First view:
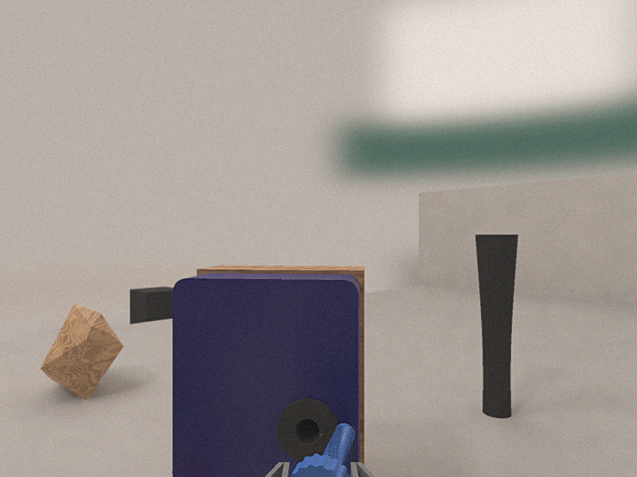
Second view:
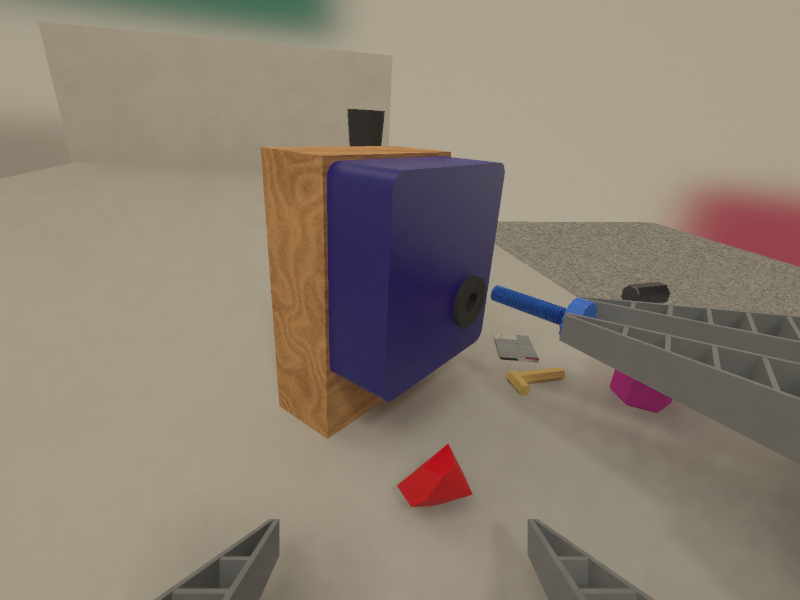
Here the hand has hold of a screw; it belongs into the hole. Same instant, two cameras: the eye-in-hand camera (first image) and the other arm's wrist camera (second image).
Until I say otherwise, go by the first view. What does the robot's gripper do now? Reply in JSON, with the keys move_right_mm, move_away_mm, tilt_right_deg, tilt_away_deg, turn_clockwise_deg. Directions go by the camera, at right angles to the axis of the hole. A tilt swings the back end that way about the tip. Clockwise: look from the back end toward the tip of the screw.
{"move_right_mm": -14.2, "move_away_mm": 4.9, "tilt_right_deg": 7, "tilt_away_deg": -1, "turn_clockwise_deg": 0}

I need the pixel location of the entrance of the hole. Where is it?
(307, 431)

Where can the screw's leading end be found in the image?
(344, 433)

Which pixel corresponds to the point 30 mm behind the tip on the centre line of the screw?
(327, 473)

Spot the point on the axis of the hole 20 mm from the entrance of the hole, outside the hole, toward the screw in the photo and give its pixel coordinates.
(299, 456)

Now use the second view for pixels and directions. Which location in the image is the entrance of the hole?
(472, 302)

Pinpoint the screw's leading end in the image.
(495, 292)

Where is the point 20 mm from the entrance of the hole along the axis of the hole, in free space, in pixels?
(513, 316)

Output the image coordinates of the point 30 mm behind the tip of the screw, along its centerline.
(554, 313)

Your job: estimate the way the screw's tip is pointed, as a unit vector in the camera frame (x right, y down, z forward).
[-0.70, -0.31, 0.64]

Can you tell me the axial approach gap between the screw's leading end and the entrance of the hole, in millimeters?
3.6 mm

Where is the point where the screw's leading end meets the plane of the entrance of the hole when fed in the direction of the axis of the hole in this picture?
(488, 290)

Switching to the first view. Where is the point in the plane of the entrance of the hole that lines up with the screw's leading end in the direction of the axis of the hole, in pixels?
(345, 429)

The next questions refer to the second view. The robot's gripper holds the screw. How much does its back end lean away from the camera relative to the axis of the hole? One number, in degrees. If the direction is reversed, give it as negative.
-7

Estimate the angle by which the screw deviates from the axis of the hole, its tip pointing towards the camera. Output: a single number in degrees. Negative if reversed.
-7
